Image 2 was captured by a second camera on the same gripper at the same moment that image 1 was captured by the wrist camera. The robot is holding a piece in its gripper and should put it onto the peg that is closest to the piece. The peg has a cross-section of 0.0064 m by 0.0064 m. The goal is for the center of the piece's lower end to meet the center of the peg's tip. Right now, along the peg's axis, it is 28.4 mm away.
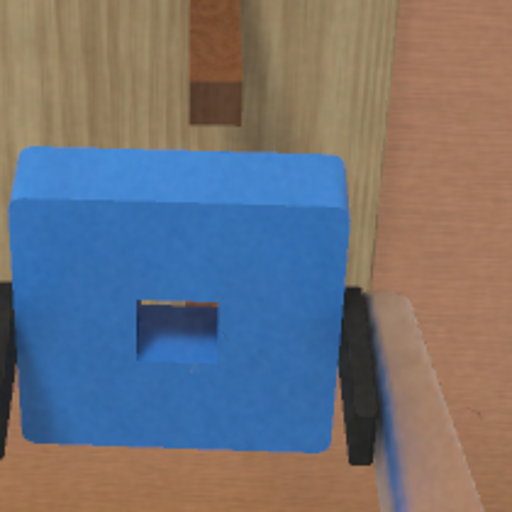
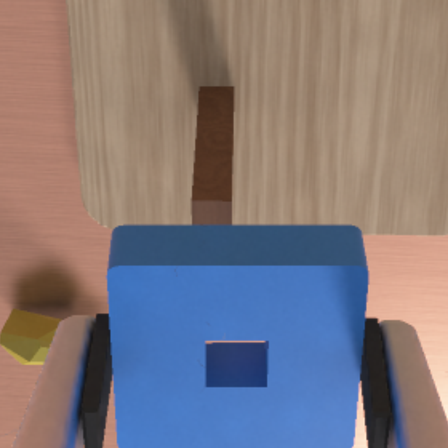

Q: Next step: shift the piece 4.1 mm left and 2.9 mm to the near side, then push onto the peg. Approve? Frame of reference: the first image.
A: No. That move goes the wrong way. Shift the piece 4.1 mm right and 2.9 mm to the near side. Then slide it straight on.
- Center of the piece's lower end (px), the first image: (179, 275)
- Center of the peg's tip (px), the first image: (215, 103)
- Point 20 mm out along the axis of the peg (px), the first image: (217, 205)
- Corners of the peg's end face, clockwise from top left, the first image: (189, 81), (243, 81), (241, 126), (188, 125)
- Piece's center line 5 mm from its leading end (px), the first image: (178, 306)
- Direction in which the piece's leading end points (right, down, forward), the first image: [0.05, -0.56, 0.83]
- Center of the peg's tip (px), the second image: (211, 217)
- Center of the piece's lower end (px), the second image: (235, 320)
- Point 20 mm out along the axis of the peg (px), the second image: (208, 297)
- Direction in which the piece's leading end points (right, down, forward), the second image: [0.00, -0.56, 0.83]
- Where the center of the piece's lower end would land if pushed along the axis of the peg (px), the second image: (237, 202)
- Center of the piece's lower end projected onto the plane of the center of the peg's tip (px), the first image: (181, 124)

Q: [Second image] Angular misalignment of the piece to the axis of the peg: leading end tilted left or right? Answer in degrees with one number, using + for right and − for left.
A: -1
